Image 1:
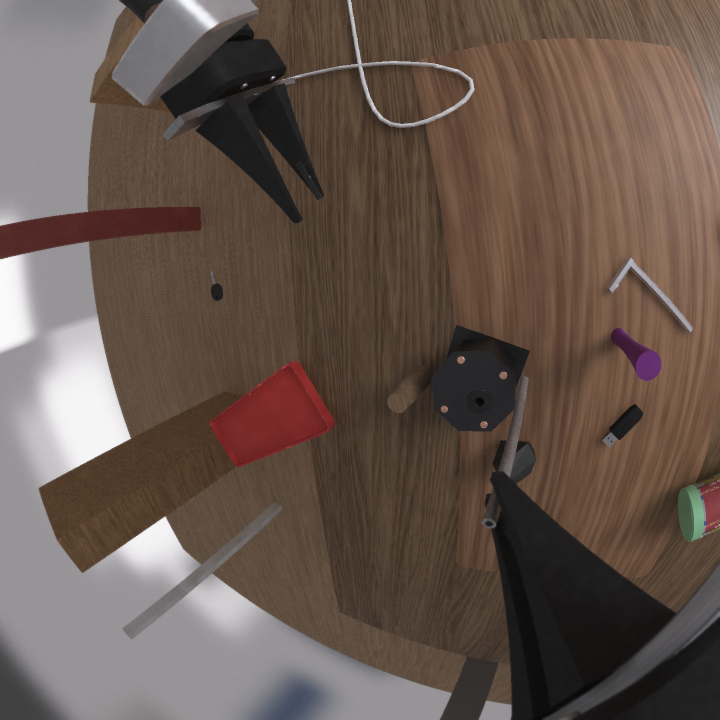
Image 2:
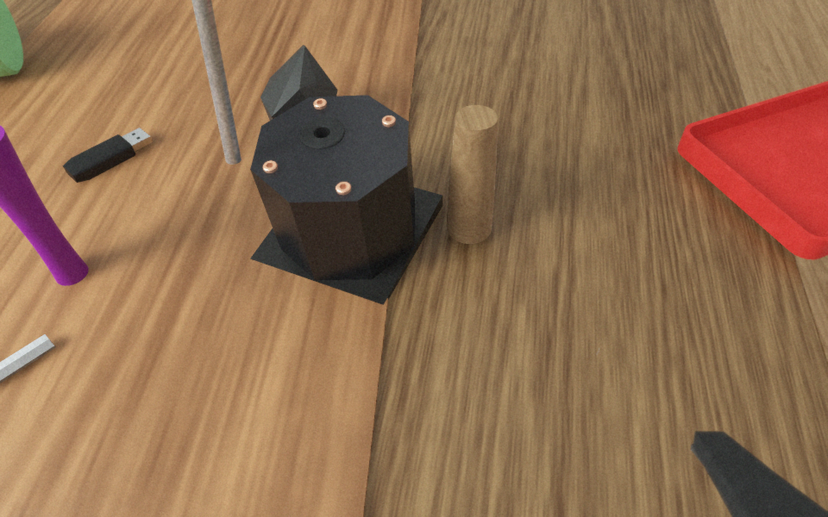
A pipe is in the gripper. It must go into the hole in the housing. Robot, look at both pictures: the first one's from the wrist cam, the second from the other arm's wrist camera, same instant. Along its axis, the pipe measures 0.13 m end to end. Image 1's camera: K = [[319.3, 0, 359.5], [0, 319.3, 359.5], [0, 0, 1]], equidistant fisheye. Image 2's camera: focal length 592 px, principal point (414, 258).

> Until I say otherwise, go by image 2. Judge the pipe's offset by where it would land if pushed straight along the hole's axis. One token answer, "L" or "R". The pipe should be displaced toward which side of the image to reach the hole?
R
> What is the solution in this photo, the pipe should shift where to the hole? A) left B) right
B
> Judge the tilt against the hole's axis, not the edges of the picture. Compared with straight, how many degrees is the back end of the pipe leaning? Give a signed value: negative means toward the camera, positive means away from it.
+7°
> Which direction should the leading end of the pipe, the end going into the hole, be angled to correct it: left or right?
right
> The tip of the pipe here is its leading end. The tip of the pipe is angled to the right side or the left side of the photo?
It is angled to the left side.
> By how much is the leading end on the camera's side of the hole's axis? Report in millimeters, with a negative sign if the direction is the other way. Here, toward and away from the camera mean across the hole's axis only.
3
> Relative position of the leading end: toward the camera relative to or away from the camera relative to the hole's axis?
Toward
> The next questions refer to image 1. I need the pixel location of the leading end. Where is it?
(524, 379)
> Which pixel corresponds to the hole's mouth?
(479, 402)
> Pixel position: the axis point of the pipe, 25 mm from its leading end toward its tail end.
(521, 396)
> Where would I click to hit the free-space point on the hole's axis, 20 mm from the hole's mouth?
(475, 412)
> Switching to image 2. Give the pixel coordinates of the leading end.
(233, 160)
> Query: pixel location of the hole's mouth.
(321, 131)
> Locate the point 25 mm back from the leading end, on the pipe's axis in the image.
(222, 105)
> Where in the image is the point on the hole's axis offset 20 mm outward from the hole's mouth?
(313, 92)
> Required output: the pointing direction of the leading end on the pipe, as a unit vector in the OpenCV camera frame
[-0.05, 0.71, 0.70]
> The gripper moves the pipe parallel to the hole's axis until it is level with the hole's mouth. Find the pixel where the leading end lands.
(234, 161)
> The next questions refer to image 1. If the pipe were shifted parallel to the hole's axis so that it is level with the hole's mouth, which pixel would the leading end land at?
(524, 379)
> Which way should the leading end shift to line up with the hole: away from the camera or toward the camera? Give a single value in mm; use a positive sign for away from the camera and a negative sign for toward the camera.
22
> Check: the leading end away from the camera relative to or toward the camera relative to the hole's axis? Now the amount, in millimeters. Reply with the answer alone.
22 mm toward
